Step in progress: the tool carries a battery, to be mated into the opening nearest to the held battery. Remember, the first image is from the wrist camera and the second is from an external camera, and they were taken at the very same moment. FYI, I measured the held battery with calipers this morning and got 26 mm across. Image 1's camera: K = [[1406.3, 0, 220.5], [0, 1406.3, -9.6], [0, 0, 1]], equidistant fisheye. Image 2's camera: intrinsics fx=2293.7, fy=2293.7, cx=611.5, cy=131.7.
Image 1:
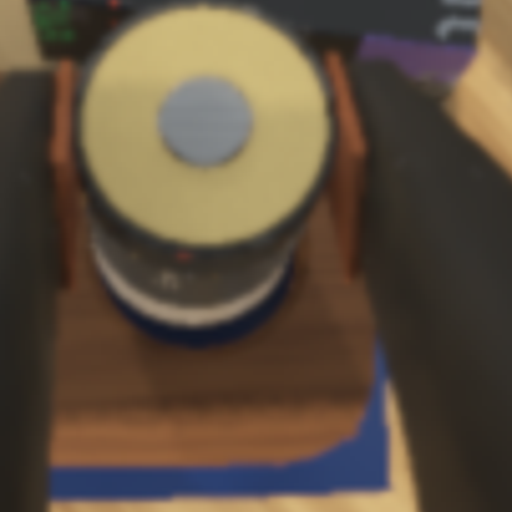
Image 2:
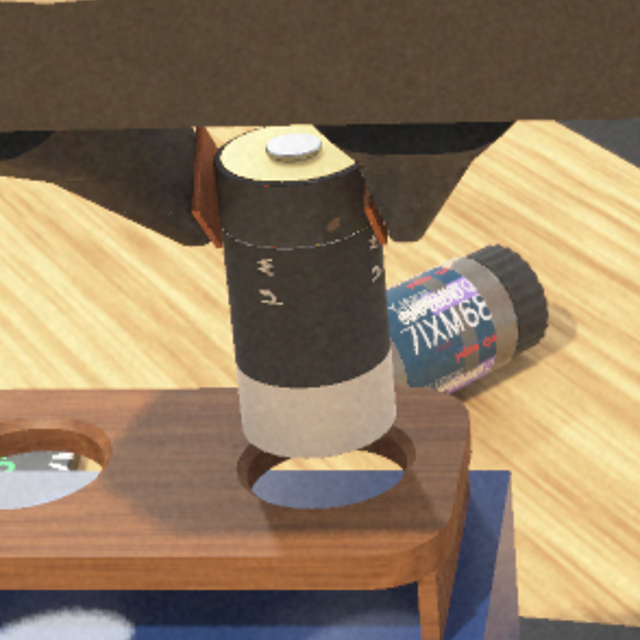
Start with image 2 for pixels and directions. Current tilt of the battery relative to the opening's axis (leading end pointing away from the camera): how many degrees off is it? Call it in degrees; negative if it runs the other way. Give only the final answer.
0
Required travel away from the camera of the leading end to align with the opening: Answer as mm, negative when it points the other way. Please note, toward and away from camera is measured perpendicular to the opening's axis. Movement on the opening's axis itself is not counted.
-2
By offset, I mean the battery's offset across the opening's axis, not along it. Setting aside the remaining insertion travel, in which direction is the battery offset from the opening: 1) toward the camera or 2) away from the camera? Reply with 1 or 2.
2
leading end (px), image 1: (192, 225)
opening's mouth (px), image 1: (198, 247)
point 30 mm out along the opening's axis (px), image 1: (205, 200)
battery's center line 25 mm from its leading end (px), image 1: (197, 181)
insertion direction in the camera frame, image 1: [-0.04, 0.35, 0.93]
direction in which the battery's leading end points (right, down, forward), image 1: [-0.04, 0.35, 0.93]
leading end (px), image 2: (319, 420)
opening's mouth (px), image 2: (326, 460)
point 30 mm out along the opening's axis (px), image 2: (311, 303)
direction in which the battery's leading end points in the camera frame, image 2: [0.03, 0.92, 0.39]
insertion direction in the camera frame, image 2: [0.03, 0.92, 0.39]
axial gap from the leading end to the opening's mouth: 7 mm
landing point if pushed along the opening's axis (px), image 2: (323, 454)
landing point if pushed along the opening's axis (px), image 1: (191, 234)
